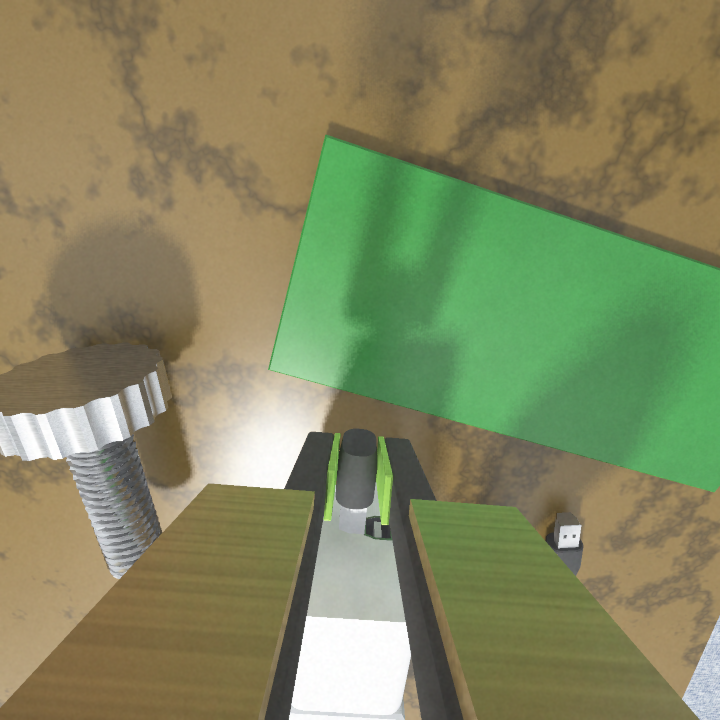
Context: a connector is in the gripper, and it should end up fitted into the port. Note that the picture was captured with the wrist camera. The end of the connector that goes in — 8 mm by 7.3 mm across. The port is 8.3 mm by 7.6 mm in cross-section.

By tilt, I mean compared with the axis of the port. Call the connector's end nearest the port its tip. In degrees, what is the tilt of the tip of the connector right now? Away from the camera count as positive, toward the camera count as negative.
+2°
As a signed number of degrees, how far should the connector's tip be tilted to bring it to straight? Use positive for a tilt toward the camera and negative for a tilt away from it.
+2°
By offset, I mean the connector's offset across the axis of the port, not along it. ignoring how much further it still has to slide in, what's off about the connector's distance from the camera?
it's too close
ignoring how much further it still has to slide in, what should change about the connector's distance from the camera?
make it farther
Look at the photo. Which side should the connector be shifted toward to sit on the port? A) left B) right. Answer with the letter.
B
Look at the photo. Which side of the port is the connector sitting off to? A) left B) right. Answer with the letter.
A
